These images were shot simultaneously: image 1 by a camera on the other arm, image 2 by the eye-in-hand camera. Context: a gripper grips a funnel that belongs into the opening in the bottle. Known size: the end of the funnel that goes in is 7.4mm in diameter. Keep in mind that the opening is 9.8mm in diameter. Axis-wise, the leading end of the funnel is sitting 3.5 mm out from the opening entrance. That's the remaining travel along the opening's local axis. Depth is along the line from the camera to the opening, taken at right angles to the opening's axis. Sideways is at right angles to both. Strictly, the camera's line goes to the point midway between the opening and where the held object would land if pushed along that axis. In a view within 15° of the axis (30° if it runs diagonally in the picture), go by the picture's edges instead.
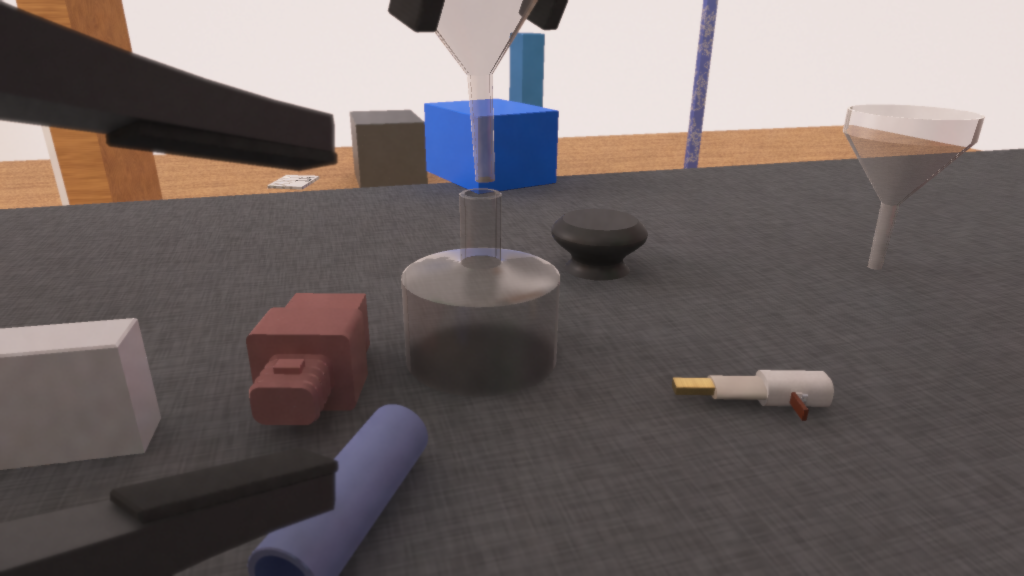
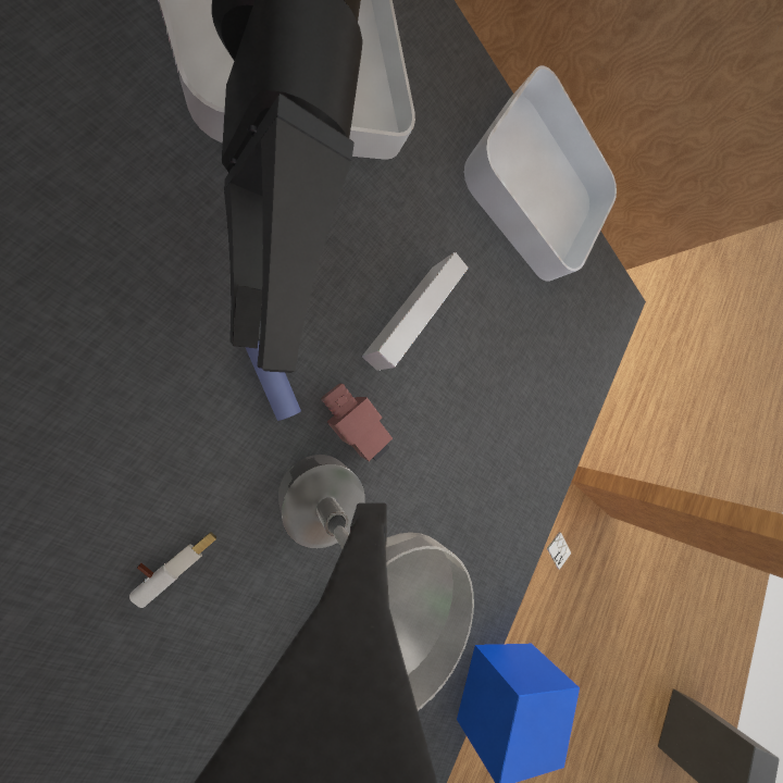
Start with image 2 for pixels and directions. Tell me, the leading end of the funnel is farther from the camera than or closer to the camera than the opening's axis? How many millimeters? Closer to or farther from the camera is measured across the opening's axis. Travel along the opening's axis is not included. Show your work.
Image 2: tip at (338, 531), opening at (336, 524)
Image 1: tip at (485, 180), opening at (480, 193)
Let g be the gap along the axis, d the offset away from image 2's camera, and s the offset to the right in image 2
s ≈ -1.1 mm
In image 2 it looks 3.5 mm out along the axis: 0.47 g + 0.88 d + 0.01 s = 3.5
In image 1 it looks 3.8 mm out along the axis: 0.97 g + 0.24 d + 0.06 s = 3.8
Solving: g = 3.5 mm, d = 2.1 mm
Answer: 2.1 mm farther
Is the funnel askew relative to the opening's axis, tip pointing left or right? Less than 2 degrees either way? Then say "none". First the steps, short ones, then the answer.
Tip at (338, 531)
50 mm back along its center line: (381, 589)
If it were straight, that would be at (374, 592)
The difference has a component of 8.1 px right
At about 3.0 px/mm, that's 8.1 / 3.0 = 2.7 mm
Its back end leans asin(2.7 / 50) = 3° that way, so its tip points left
Answer: left
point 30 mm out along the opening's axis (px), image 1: (479, 91)
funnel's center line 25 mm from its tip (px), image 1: (480, 96)
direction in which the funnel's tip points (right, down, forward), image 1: [0.04, 0.93, 0.35]
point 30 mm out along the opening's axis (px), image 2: (354, 552)
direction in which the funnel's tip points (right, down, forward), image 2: [-0.48, 0.00, 0.88]
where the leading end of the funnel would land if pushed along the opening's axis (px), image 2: (336, 528)
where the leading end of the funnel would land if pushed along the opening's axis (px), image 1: (485, 191)
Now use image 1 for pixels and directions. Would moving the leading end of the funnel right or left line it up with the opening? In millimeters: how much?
1.5 mm left
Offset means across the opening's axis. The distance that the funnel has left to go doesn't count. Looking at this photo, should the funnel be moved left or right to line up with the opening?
It should be moved left.
